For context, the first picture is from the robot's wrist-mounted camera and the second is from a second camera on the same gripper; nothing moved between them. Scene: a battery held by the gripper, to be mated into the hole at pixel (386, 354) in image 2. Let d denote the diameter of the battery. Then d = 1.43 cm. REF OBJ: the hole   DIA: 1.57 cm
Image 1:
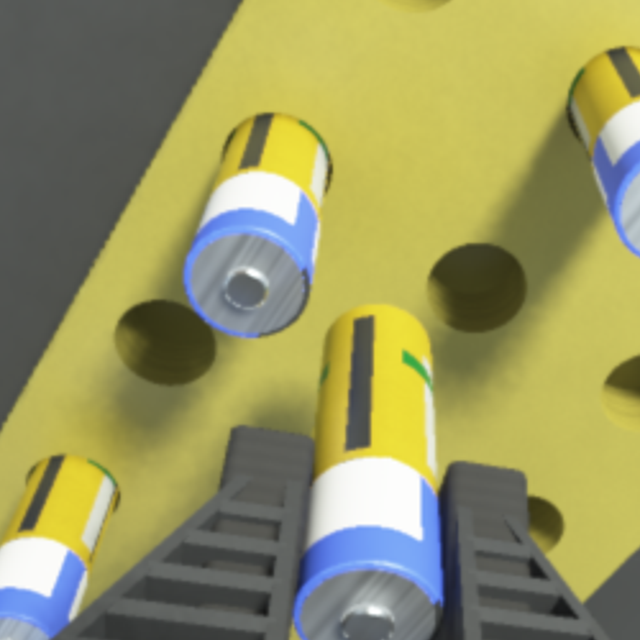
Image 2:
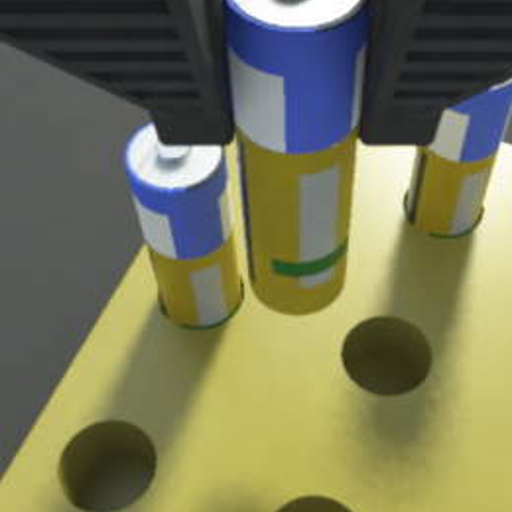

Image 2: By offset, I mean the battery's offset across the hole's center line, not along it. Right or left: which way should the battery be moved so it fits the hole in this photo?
right
